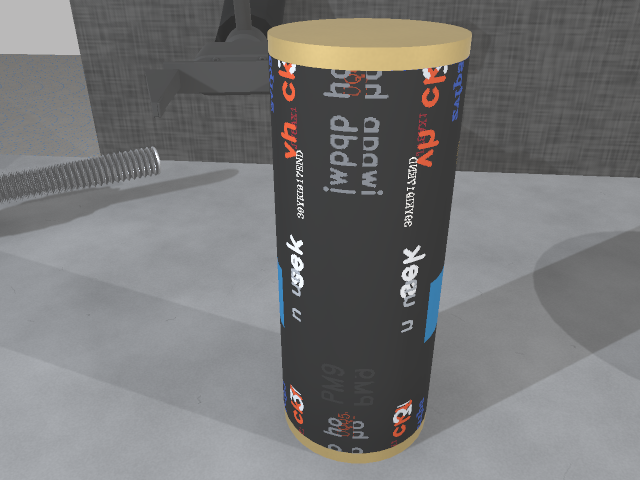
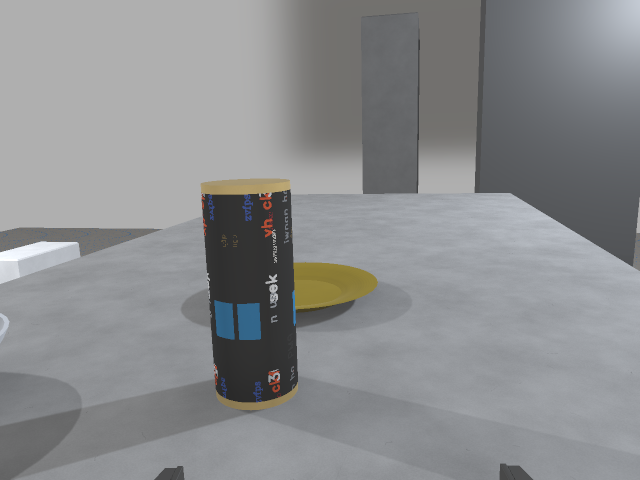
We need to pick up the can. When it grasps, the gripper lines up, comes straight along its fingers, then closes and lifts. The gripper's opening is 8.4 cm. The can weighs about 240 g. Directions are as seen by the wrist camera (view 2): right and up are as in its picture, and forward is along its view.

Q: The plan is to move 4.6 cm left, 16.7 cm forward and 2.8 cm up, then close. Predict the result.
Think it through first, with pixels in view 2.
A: Open fingertips: (184, 299) and (321, 296)
Their height above the table: 6.4 cm
Way in: clear.
The fingers overlap it by 1.9 cm from their tips.
Width at the pads: 4.9 cm
Once gripped, the pads press on it about 20° from head-on.
Weight: about 240 g
Center of mass: (251, 289)
The pads can hold that.
Answer: It's held firmly, and lifts cleanly.
